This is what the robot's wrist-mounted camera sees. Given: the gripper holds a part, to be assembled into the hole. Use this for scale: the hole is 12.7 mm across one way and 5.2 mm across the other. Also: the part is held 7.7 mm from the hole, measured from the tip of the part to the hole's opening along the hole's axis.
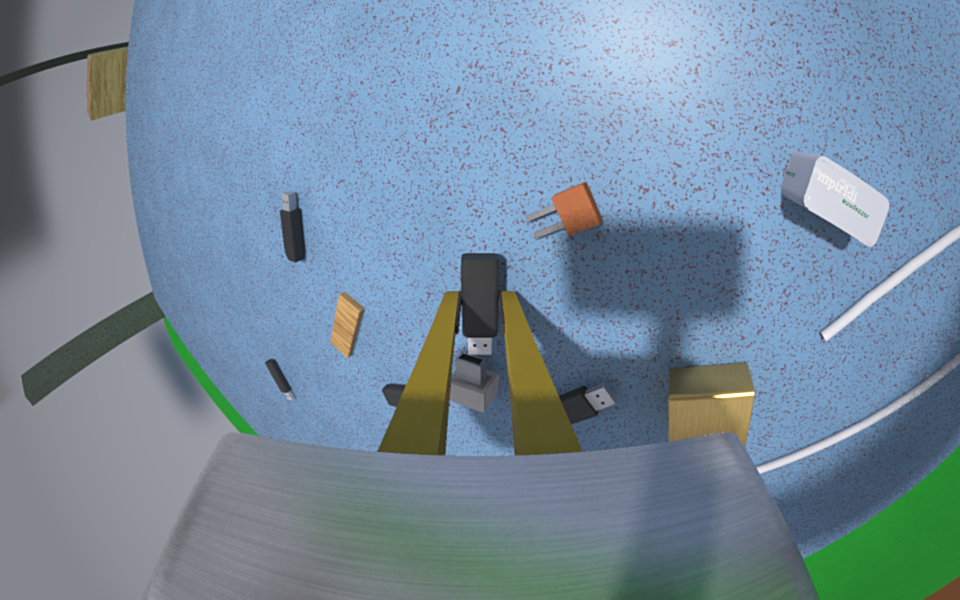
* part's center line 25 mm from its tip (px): [480, 309]
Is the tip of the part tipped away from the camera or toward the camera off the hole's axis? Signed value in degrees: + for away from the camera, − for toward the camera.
0
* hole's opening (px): [470, 359]
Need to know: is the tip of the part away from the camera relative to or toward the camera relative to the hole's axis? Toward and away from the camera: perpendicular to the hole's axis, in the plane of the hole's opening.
toward
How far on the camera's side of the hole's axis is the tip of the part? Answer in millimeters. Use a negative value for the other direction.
4.1
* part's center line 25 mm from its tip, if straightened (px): [480, 309]
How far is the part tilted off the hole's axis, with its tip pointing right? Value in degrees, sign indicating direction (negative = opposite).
0
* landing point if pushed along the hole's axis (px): [480, 363]
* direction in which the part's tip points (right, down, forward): [0.00, 0.88, 0.48]
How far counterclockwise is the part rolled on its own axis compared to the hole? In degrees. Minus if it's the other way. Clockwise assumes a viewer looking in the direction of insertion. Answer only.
26
